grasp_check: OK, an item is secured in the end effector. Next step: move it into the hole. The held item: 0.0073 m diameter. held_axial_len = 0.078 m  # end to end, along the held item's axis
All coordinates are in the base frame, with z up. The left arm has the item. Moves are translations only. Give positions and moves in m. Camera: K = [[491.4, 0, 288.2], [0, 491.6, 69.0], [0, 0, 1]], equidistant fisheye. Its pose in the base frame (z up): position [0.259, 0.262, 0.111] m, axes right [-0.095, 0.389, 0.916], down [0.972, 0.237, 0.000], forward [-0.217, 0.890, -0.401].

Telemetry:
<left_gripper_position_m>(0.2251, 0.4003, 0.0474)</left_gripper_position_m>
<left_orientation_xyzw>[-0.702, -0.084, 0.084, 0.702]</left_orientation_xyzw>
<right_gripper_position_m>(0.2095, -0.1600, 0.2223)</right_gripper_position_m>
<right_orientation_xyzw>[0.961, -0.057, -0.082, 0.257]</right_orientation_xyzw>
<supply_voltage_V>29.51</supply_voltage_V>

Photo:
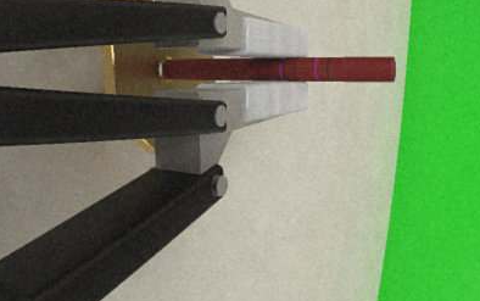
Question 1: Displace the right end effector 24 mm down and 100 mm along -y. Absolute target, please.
(0.2095, -0.2600, 0.1983)

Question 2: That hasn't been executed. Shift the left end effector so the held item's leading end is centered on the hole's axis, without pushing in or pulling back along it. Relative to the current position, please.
(-0.0003, 0.0011, 0.0000)

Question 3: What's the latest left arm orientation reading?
[-0.702, -0.084, 0.084, 0.702]
